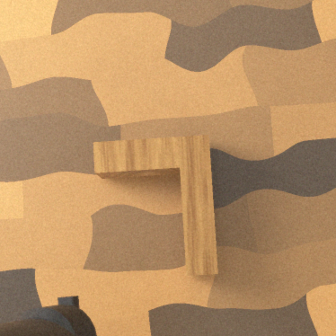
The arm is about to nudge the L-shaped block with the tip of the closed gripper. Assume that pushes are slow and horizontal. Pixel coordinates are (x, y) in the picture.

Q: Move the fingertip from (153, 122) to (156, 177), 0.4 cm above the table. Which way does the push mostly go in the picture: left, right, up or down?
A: down

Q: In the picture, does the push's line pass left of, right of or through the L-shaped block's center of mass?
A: Left of it

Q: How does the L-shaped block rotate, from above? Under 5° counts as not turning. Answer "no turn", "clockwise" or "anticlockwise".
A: anticlockwise
